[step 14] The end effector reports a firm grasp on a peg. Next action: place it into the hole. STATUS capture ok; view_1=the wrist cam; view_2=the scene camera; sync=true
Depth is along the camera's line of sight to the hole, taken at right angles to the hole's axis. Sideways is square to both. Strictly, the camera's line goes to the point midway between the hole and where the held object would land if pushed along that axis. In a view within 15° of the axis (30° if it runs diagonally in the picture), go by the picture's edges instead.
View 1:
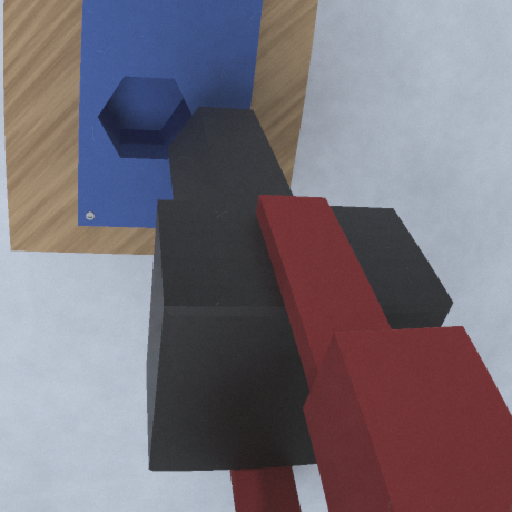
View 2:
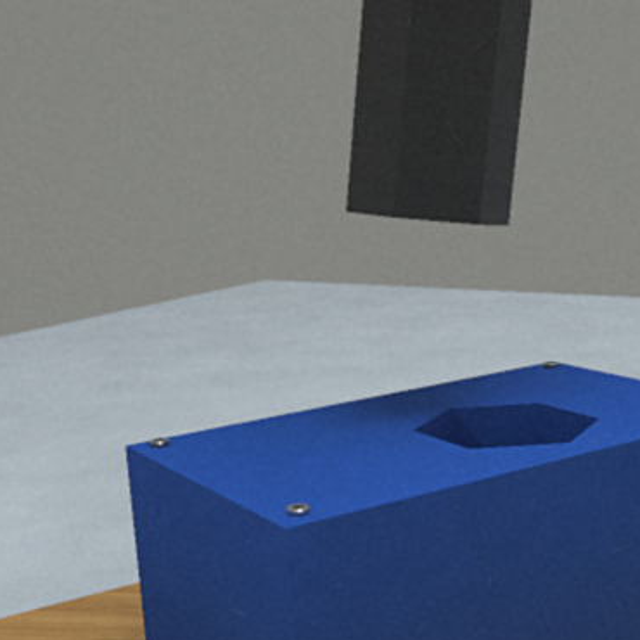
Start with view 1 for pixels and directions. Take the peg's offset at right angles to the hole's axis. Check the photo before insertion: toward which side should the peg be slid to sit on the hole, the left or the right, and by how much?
The left, 21.8 mm

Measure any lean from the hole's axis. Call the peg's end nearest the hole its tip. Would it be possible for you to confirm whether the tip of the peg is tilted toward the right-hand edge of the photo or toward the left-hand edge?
It is tilted toward the right-hand edge.

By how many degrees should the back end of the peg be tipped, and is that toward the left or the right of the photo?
5°, toward the right.

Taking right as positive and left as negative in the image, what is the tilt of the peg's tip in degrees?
5°

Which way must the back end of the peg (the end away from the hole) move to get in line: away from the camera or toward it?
Toward it

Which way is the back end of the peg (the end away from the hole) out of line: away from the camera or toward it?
Away from the camera

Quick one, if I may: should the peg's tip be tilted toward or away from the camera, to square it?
Away
